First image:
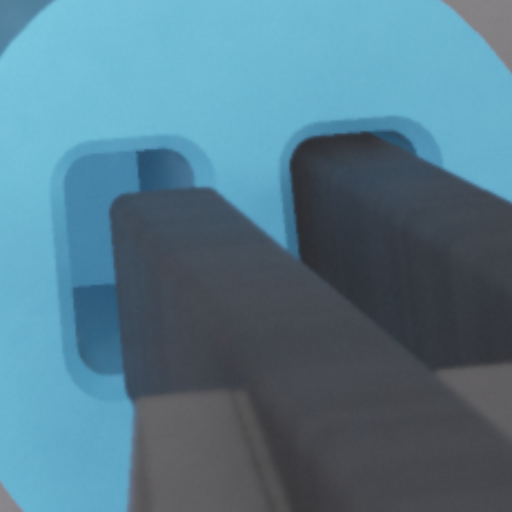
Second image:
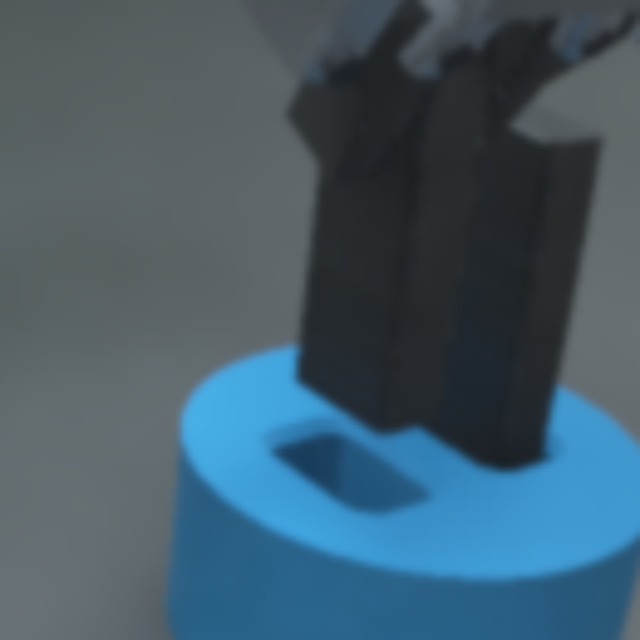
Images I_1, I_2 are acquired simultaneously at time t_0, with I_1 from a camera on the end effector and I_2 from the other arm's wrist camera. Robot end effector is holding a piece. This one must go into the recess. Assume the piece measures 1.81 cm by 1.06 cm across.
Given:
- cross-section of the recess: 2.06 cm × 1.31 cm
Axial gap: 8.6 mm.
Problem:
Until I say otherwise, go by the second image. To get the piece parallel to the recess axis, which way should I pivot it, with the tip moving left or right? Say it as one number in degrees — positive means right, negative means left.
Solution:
0

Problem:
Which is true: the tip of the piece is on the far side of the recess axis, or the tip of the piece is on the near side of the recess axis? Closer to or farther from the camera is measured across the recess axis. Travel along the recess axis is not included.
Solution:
Far side

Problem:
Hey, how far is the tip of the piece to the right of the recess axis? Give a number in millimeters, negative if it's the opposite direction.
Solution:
+0.5
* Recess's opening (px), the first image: (140, 266)
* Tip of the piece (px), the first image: (174, 293)
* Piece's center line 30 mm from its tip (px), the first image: (302, 455)
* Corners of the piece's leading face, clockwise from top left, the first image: (106, 193), (221, 183), (243, 396), (125, 407)
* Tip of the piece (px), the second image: (364, 400)
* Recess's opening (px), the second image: (352, 462)
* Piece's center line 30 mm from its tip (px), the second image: (395, 176)
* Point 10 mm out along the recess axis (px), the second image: (362, 392)
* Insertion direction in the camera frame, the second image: [-0.05, 0.83, 0.55]
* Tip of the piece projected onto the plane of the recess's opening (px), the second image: (356, 460)
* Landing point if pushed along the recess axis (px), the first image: (149, 262)
